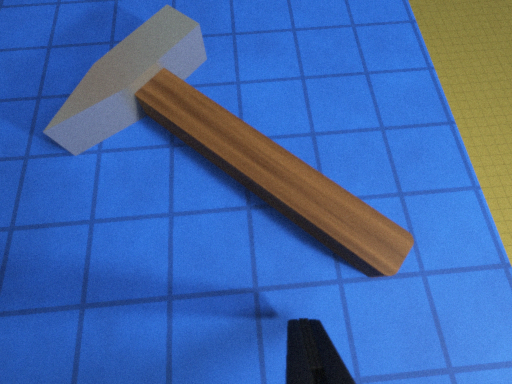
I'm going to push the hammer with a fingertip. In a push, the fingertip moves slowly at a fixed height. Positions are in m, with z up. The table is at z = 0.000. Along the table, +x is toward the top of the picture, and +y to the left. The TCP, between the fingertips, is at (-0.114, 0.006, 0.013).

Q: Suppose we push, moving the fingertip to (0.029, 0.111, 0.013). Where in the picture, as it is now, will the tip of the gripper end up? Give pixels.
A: (137, 97)

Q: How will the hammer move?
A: It slides along with almost no turn.
